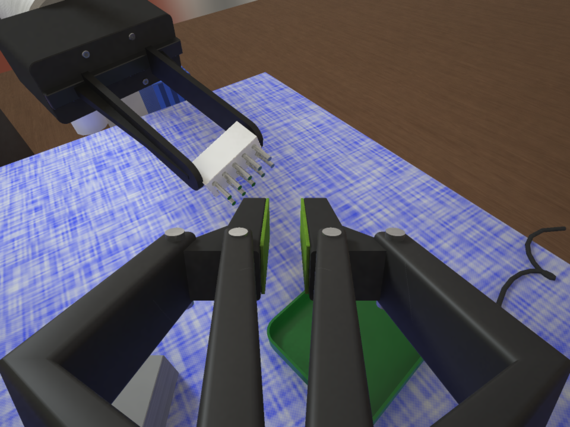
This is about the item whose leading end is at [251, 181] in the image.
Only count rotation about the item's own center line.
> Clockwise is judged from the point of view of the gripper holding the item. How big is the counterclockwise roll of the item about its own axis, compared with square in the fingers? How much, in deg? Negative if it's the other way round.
-18

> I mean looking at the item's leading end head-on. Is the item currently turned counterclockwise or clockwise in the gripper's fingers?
counterclockwise
